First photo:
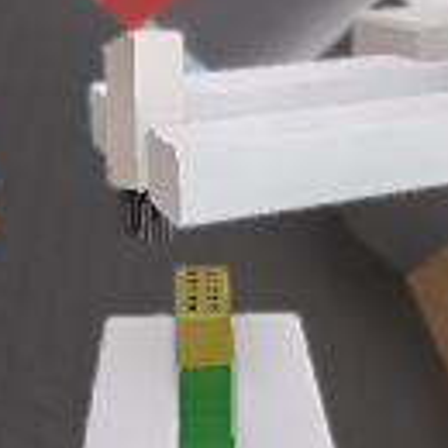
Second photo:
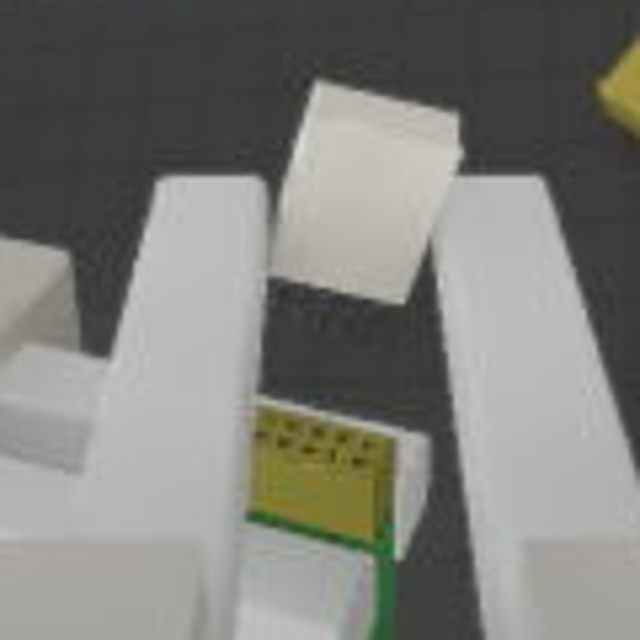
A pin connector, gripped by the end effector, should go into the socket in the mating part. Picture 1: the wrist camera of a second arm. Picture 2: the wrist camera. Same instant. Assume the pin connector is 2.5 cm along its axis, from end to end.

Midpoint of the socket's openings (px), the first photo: [202, 289]
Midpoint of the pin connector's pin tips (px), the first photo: [146, 237]
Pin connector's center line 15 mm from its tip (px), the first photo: [143, 120]
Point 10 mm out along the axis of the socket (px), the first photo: [200, 220]
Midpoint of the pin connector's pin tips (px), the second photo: [317, 320]
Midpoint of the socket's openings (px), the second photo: [313, 439]
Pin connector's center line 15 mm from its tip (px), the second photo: [357, 203]
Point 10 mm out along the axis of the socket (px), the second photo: [312, 355]
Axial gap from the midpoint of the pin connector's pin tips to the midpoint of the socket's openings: 8.7 mm
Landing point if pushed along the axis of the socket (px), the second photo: [318, 390]
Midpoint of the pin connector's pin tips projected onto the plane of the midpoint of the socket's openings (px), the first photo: [149, 297]
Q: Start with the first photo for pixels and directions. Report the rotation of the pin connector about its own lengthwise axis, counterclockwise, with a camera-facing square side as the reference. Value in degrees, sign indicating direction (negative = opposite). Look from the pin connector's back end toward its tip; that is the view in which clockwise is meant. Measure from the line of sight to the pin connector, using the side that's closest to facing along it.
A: 17
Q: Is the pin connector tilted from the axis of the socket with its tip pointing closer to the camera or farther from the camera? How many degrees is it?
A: 16° closer
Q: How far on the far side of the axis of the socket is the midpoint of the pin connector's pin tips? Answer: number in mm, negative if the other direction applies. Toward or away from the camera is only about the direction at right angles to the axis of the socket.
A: -2.1
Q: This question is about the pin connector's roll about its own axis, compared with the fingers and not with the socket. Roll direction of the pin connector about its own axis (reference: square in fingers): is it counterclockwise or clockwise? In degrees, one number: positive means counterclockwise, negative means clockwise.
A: -1
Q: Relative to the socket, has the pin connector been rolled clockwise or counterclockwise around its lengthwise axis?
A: Counterclockwise
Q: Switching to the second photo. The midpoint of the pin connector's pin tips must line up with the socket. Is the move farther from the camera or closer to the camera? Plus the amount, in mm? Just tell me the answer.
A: 7.4 mm closer
